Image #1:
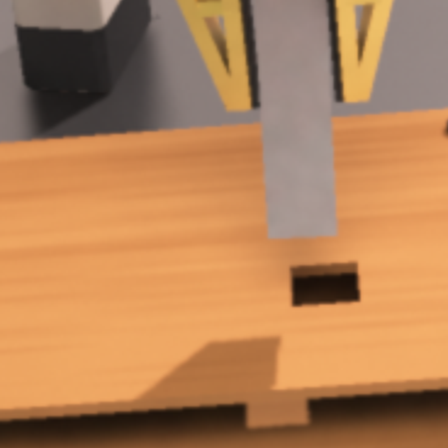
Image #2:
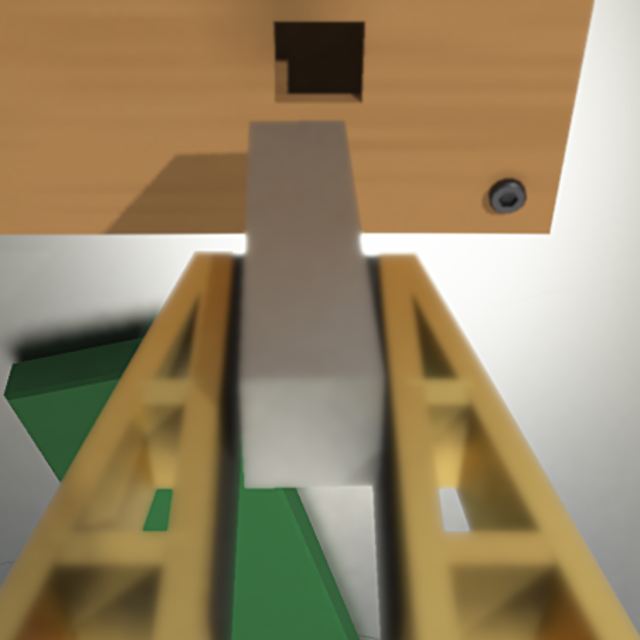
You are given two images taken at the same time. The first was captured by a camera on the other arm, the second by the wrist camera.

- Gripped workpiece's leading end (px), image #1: (302, 222)
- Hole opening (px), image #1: (324, 284)
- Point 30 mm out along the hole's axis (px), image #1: (307, 83)
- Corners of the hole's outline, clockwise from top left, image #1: (289, 266), (357, 261), (360, 301), (291, 306)
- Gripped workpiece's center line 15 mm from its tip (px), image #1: (296, 111)
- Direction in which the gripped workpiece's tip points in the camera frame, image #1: [0.06, 0.95, 0.32]
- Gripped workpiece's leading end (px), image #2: (297, 164)
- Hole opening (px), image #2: (319, 63)
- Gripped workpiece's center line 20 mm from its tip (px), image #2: (303, 278)
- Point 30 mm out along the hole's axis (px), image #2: (322, 254)
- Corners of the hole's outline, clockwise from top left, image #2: (273, 21), (365, 21), (362, 103), (275, 103)
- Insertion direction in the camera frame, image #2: [0.00, -0.67, 0.74]
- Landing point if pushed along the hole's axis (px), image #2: (298, 96)
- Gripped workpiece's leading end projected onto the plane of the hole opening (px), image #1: (309, 302)

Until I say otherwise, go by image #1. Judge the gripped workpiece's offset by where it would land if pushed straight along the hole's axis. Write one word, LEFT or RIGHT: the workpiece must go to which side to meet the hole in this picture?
RIGHT

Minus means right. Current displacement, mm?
2 mm

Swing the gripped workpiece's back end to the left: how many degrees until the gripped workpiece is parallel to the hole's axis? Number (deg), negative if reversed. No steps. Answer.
2

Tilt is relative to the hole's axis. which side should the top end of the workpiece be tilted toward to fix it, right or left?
left

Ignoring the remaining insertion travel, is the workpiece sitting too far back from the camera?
No.

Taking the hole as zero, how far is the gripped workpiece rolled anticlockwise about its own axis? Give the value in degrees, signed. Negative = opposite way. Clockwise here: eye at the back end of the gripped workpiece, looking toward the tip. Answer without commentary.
0

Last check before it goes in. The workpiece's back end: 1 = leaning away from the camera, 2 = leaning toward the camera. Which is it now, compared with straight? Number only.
1

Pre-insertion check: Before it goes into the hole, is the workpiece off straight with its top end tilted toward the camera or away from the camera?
Its top end is tilted 8° away from the camera.

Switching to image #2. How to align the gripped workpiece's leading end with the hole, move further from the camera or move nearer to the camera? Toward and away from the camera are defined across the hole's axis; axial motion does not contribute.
Nearer

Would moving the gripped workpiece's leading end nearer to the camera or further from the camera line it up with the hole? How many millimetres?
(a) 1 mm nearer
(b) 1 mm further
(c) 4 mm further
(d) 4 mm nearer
d

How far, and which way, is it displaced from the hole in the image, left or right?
2 mm left
